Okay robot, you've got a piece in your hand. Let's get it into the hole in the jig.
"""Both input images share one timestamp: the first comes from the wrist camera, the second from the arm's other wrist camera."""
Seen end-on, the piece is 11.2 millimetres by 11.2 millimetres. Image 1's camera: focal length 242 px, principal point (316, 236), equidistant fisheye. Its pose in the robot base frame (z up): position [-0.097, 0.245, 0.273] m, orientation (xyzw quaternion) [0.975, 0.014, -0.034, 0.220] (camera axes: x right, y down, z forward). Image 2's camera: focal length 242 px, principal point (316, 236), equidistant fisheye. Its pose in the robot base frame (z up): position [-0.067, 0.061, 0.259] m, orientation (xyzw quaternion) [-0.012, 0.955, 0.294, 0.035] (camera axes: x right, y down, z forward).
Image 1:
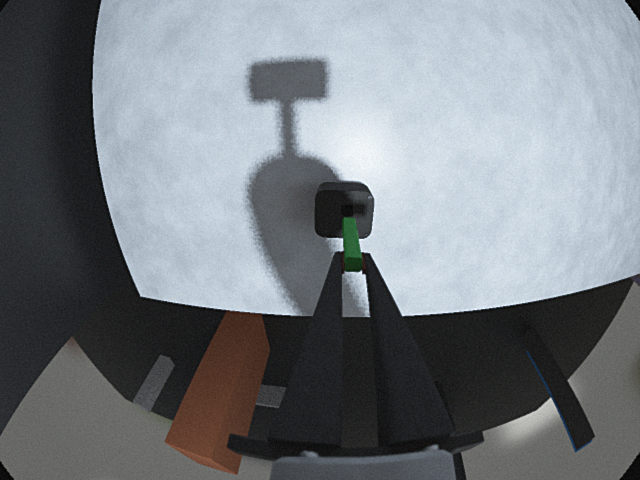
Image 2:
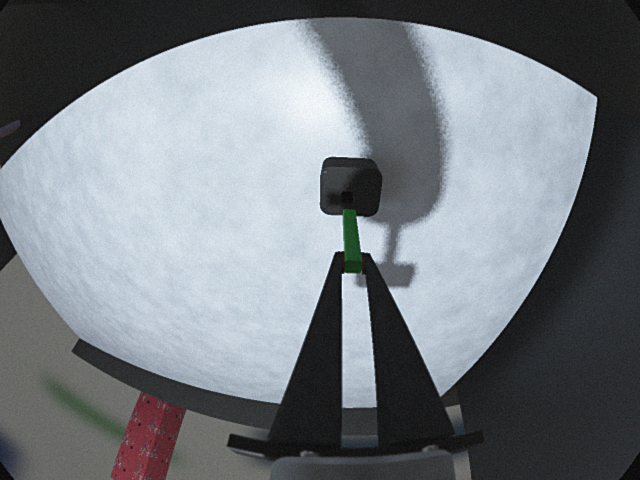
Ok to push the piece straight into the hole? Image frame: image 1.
Yes. It's lined up and straight, so push it straight in.
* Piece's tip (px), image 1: (348, 223)
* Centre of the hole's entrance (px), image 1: (347, 210)
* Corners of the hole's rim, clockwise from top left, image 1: (341, 204), (353, 204), (352, 216), (340, 215)
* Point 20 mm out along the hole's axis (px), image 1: (347, 217)
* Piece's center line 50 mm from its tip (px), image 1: (351, 250)
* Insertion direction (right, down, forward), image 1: [0.07, -0.43, 0.90]
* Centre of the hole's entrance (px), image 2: (347, 197)
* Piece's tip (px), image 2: (349, 214)
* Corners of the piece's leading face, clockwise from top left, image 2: (343, 208), (355, 209), (354, 220), (342, 220)
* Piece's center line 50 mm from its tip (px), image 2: (351, 249)
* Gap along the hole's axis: 35.8 mm
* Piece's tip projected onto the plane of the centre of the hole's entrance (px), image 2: (347, 197)
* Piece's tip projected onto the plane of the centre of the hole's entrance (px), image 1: (347, 210)
